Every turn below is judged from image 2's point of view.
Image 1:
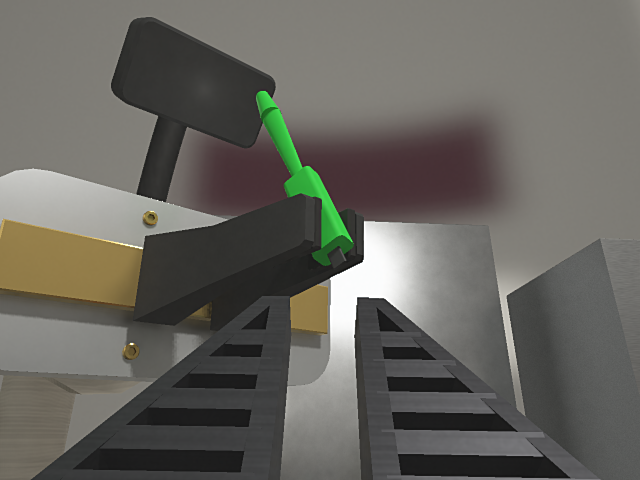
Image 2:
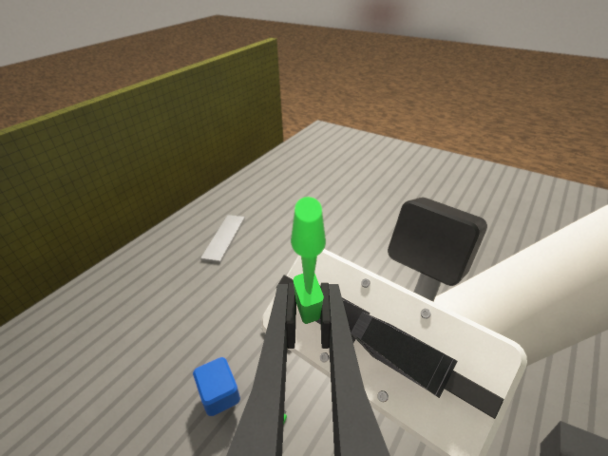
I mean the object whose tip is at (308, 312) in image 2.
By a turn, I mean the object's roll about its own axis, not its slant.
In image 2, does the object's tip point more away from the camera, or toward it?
away

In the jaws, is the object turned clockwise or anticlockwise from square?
anticlockwise

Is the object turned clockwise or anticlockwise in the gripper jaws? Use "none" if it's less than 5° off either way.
anticlockwise
